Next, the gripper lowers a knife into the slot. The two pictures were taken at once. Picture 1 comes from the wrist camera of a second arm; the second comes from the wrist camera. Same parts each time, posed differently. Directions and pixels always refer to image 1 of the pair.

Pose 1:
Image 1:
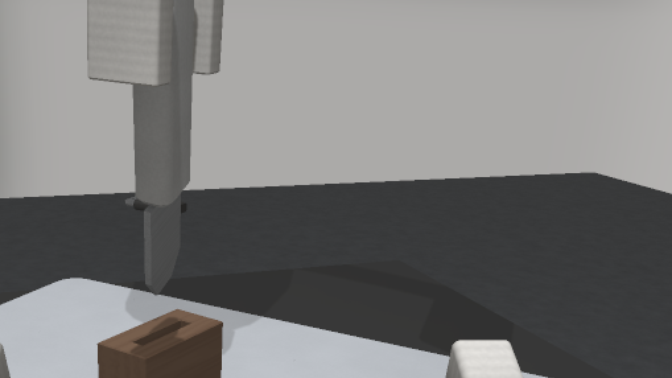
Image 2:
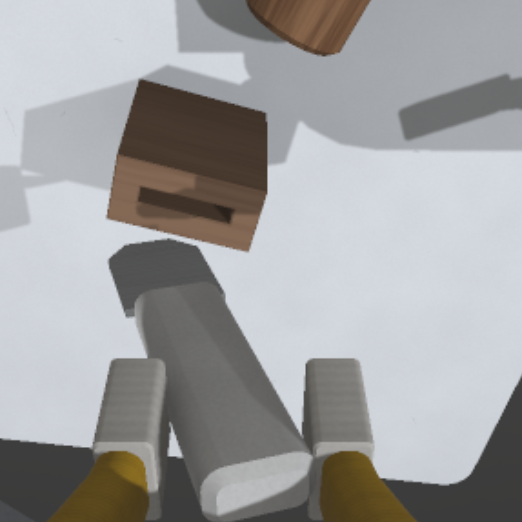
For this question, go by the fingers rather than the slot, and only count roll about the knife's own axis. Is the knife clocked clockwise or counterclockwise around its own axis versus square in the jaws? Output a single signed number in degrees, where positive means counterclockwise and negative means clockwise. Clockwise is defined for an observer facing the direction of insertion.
+1

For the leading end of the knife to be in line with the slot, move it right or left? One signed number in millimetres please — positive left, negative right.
+0.2

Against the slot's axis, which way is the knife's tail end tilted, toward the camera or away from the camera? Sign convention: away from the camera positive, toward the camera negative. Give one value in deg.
-19
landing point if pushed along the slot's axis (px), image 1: (163, 320)
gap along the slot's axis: 11.9 mm

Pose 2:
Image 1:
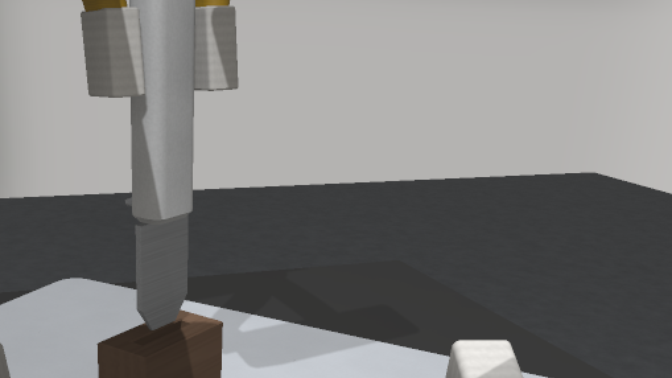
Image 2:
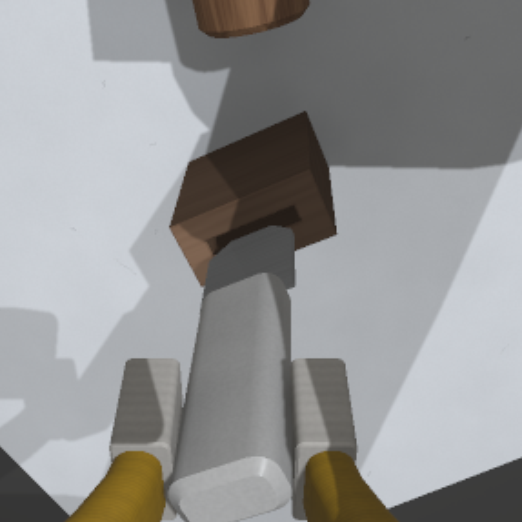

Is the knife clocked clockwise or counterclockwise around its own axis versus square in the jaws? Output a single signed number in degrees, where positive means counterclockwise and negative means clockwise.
+24

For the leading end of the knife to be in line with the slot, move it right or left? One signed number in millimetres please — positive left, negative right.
+0.1

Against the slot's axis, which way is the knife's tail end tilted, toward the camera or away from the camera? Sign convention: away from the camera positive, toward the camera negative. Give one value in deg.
0
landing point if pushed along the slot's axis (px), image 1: (162, 331)
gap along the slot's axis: 2.1 mm

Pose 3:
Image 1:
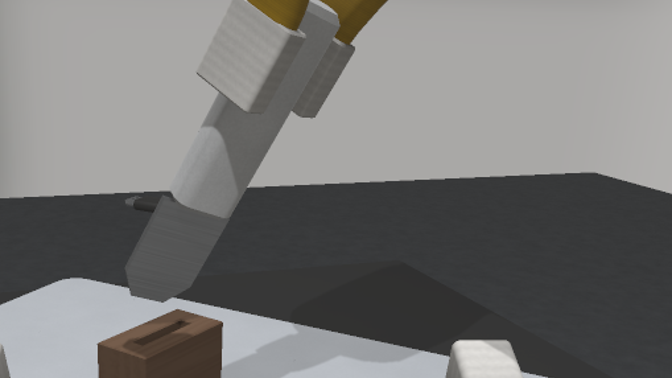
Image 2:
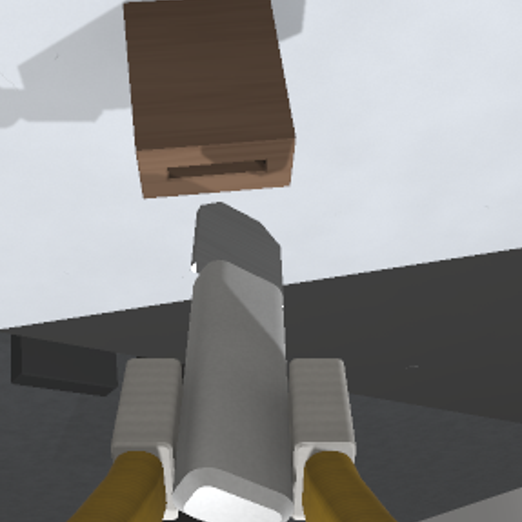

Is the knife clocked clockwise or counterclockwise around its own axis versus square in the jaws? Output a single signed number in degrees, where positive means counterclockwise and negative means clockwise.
-30

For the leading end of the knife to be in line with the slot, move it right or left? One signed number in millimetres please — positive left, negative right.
-4.8

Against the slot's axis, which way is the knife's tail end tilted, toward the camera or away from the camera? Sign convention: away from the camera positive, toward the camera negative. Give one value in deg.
-12
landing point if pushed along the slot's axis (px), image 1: (147, 333)
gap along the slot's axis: 11.6 mm

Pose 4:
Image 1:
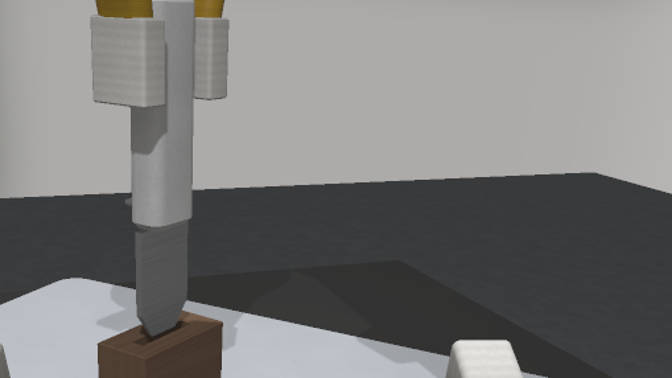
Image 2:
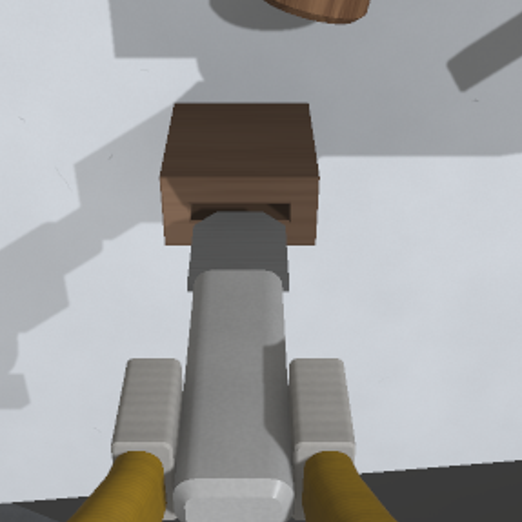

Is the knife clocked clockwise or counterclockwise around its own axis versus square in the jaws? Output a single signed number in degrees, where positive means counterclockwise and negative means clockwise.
0

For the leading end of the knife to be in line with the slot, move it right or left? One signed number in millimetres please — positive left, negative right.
0.0

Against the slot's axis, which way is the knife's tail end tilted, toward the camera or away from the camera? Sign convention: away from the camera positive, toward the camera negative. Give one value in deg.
0
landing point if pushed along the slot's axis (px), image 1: (162, 331)
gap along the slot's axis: 0.2 mm

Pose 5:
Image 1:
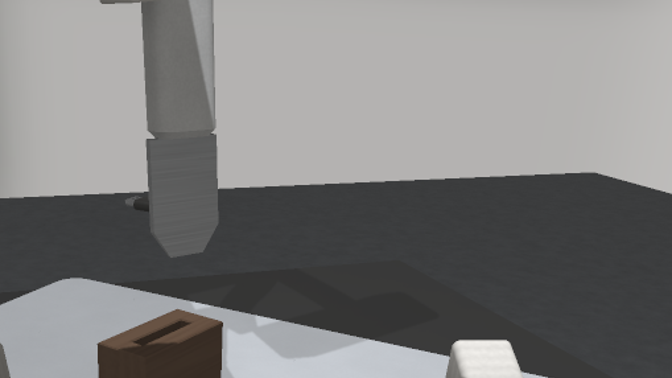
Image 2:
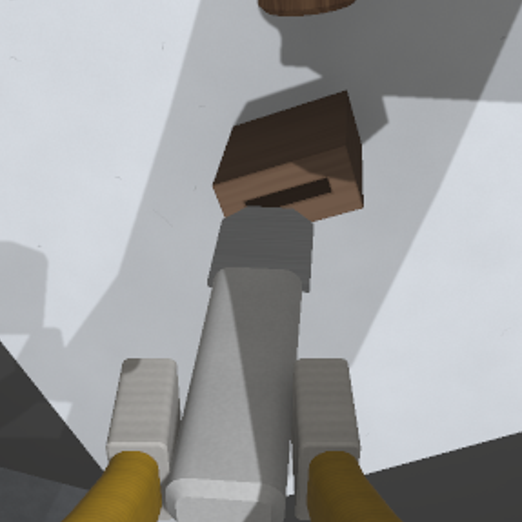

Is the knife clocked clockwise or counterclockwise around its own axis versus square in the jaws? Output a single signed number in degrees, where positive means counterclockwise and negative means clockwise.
0

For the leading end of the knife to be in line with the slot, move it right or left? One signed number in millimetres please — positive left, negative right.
+7.0

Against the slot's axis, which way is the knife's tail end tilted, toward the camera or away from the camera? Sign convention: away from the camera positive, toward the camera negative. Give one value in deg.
+3
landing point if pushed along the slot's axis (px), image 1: (185, 338)
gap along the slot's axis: 26.7 mm
